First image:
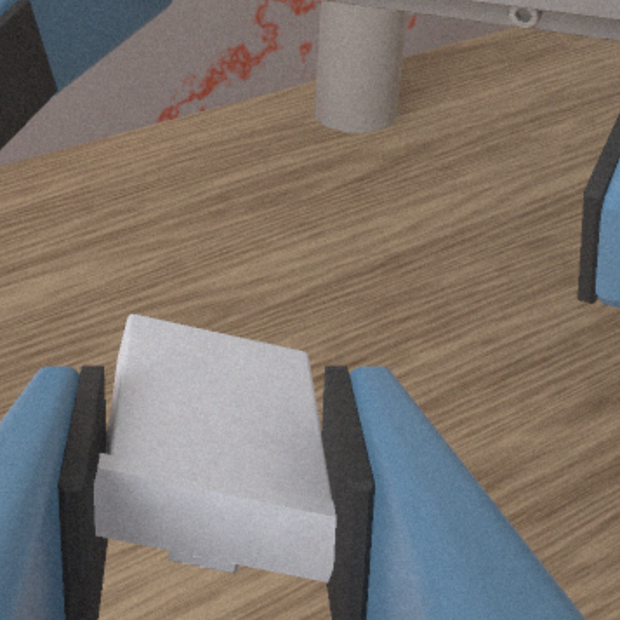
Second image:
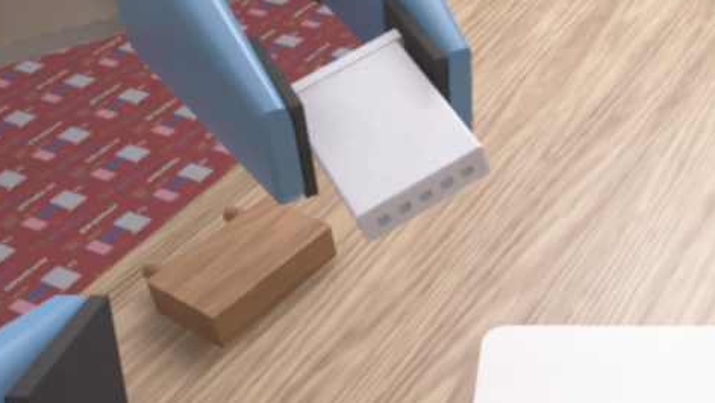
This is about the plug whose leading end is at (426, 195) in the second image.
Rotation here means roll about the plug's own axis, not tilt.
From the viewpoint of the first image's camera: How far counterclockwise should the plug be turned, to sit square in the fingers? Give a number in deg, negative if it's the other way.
14
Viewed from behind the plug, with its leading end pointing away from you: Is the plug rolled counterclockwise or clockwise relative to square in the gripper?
clockwise
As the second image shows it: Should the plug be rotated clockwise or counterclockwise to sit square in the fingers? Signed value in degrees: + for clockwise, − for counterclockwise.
14
